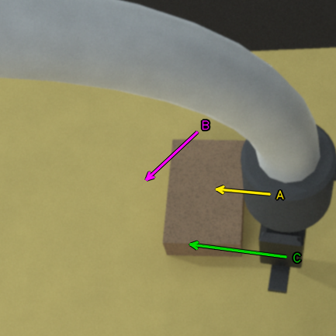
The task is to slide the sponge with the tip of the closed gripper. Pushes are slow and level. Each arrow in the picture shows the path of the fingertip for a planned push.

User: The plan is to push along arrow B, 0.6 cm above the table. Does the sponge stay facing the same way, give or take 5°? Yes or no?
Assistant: No
